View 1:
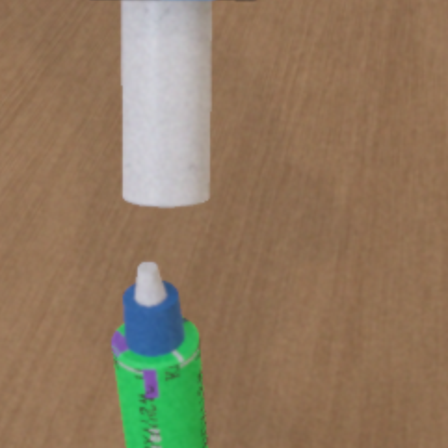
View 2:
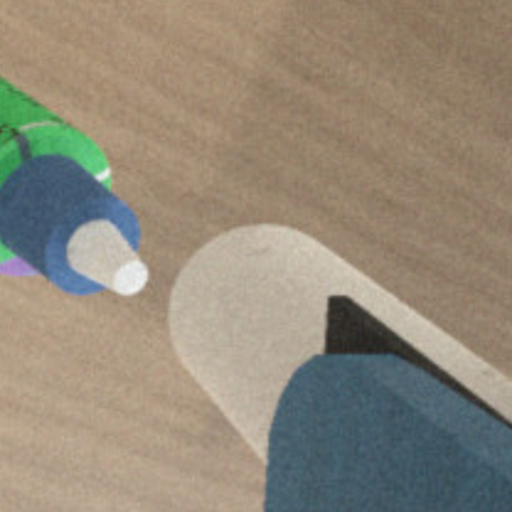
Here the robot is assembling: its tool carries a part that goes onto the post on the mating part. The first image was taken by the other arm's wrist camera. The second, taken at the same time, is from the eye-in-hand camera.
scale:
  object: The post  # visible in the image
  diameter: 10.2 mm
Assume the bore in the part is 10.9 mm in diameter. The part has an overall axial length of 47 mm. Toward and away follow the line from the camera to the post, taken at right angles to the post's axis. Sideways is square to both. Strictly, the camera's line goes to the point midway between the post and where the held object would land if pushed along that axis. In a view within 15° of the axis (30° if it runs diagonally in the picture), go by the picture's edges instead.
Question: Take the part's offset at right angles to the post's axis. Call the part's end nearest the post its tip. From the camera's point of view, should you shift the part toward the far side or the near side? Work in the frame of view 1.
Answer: The far side

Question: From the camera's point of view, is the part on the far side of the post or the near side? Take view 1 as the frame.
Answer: The near side

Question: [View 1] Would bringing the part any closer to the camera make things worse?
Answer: Yes

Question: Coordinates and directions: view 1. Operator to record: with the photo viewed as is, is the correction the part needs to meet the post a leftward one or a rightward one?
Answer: Leftward

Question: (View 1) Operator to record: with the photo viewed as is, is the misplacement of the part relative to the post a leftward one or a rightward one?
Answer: Rightward

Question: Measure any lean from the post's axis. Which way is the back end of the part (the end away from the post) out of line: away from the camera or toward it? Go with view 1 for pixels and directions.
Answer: Away from the camera

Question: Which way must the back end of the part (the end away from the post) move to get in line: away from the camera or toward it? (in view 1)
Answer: Toward it

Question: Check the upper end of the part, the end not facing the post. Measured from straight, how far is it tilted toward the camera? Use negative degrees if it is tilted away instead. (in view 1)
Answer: -20°

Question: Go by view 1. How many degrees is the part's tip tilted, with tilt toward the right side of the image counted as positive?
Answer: -6°

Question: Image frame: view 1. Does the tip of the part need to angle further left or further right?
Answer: Further right

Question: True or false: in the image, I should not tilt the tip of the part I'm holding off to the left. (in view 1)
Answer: True
